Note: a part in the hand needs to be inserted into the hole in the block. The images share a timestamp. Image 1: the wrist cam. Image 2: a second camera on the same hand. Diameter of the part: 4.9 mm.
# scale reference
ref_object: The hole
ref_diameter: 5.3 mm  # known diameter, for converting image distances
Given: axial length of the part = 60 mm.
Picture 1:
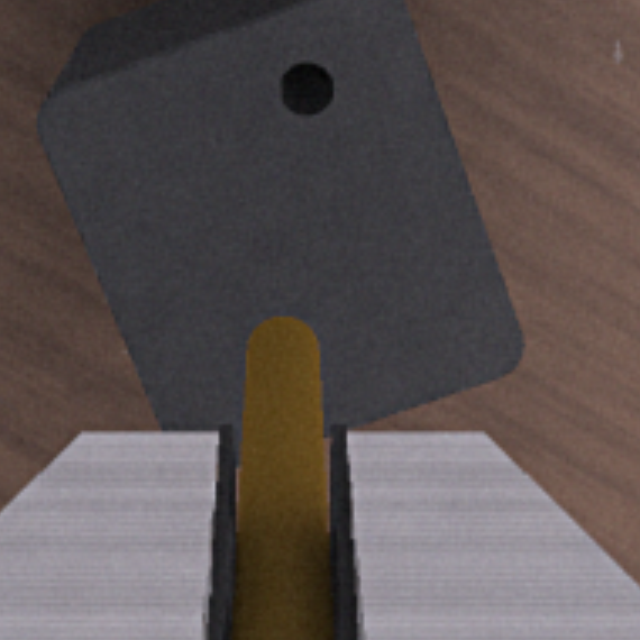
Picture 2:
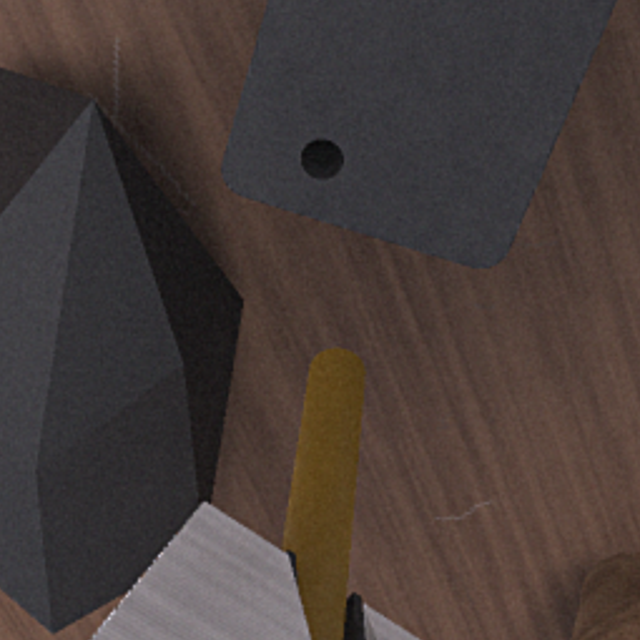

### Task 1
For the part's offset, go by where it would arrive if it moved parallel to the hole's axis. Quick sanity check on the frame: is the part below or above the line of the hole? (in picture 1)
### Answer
Below
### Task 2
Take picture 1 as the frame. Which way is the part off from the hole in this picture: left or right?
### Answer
left
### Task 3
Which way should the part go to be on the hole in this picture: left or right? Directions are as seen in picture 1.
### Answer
right
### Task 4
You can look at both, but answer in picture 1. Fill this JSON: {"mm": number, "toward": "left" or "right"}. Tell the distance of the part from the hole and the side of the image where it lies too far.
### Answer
{"mm": 2.3, "toward": "left"}
